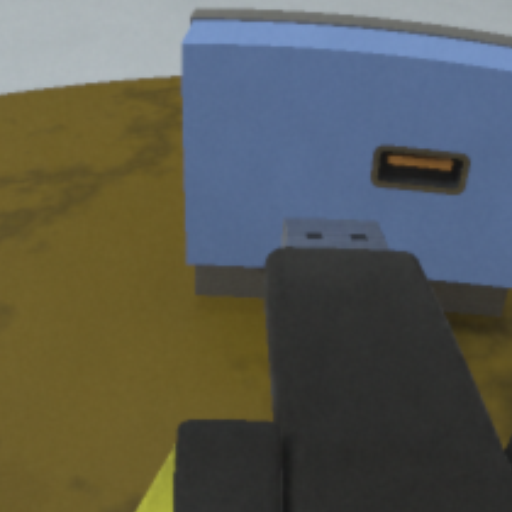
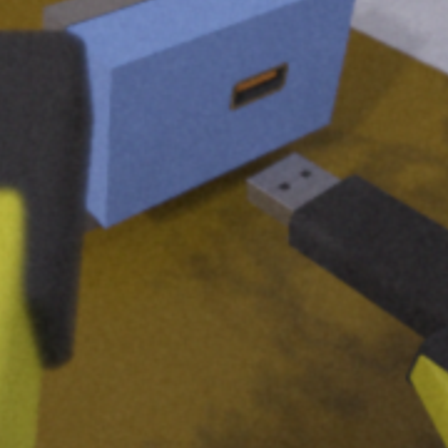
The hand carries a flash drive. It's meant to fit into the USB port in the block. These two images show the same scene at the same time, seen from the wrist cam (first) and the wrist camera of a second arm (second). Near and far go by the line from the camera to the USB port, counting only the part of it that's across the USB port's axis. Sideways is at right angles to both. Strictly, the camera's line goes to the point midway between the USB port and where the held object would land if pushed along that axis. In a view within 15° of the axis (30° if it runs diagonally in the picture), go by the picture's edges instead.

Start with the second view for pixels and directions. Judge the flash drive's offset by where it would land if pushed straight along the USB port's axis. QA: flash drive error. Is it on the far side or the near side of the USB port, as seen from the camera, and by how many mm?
Near side, 9 mm
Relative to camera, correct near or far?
Far
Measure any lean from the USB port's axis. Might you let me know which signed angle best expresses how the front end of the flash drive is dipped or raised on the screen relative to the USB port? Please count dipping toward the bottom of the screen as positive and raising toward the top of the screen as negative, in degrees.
+8°
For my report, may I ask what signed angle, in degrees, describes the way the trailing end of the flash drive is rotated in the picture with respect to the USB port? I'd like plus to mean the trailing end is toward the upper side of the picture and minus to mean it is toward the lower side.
+8°
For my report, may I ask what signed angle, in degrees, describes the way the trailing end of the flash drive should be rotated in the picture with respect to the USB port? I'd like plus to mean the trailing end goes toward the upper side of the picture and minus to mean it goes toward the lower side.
-8°
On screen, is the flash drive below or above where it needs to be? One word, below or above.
below
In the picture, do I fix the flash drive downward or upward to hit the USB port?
Fix it upward in the picture.
